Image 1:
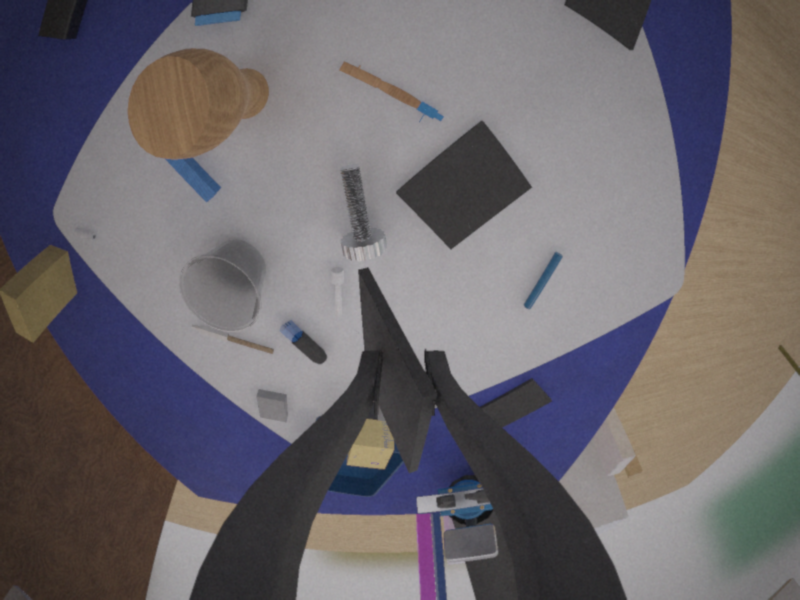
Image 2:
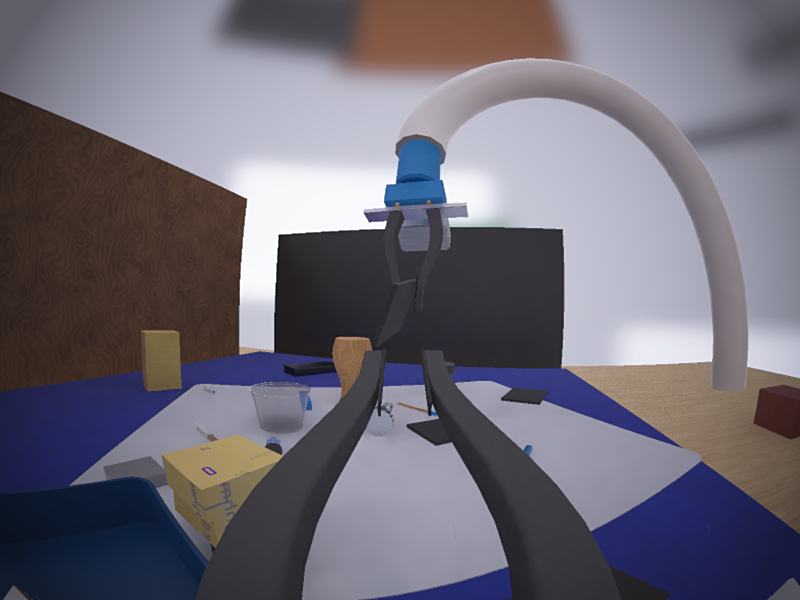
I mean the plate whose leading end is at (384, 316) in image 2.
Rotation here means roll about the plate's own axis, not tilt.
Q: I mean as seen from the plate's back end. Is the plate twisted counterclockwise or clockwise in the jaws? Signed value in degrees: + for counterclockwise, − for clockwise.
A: 22
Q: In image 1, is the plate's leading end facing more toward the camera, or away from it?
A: Away
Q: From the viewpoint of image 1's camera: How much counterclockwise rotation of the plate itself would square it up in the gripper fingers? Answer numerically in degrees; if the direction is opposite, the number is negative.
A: -22
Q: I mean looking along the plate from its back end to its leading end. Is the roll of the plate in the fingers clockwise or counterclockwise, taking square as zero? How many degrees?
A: Counterclockwise, 22°
